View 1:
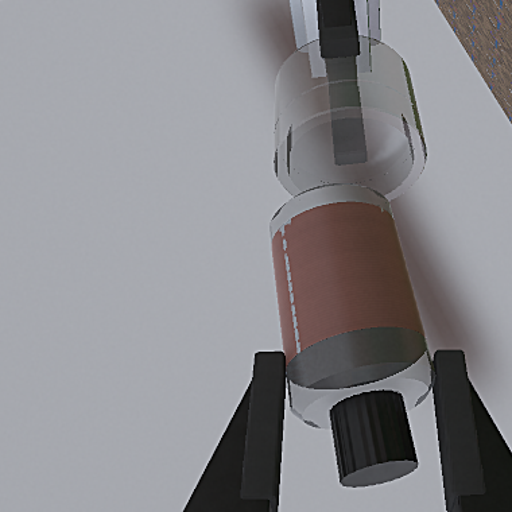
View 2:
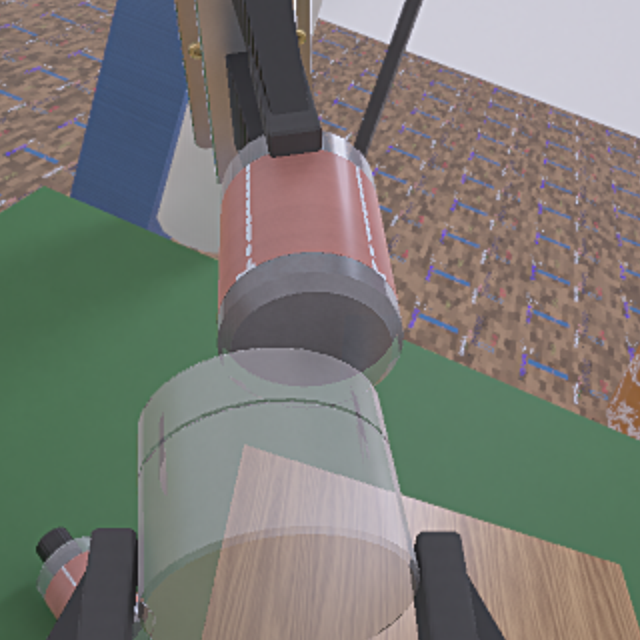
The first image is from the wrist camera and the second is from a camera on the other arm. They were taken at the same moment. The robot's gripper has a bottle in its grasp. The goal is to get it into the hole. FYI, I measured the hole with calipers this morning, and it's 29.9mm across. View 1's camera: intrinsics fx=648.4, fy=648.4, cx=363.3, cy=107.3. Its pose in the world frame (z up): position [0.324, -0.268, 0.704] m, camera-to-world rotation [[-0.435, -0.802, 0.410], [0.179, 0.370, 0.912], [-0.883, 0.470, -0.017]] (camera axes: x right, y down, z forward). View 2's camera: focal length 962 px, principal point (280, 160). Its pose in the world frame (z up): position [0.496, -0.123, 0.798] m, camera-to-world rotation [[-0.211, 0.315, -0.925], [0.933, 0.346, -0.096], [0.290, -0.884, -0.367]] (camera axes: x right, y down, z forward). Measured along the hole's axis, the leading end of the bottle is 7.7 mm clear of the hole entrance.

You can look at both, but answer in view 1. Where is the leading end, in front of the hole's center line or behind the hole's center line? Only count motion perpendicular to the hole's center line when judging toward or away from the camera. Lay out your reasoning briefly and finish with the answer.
View 1: leading end at (329, 215), hole at (351, 163)
View 2: leading end at (311, 352), hole at (260, 424)
Let g be the gap along the axis, d the offset away from view 1's camera, and s the offset to the right in view 1
s ≈ -6.0 mm
In view 1 it looks 11.4 mm out along the axis: 0.74 g + 0.67 d + 0.02 s = 11.4
In view 2 it looks 9.0 mm across the axis (right is positive): 1.0 d - 0.07 s = 9.0
Solving: g = 7.8 mm, d = 8.6 mm
Final answer: behind
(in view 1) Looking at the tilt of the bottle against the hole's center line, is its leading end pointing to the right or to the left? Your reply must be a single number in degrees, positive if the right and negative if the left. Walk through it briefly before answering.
Leading end at (329, 215)
50 mm back along its center line: (373, 442)
If it were straight, that would be at (344, 439)
The difference has a component of 28.2 px to the right
At about 5.55 px/mm, that's 28.2 / 5.55 = 5.1 mm
Its tail end leans asin(5.1 / 50) = 6° that way, so its leading end points to the left
Final answer: -6
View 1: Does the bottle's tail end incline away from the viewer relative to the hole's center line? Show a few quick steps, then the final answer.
If it were straight, the bottle would be seen about 52° from end-on
It's seen about 57° from end-on
Its tail end leans 57 - 52 = 5° away from the viewer, so its leading end points toward the viewer
Final answer: yes
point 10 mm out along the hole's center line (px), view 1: (354, 197)
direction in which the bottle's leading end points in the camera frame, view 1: [-0.19, -0.72, 0.66]
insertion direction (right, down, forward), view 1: [-0.09, -0.68, 0.73]
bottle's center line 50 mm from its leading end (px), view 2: (295, 166)
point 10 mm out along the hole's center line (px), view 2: (253, 370)
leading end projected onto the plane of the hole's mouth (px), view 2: (318, 394)
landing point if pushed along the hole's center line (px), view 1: (328, 189)
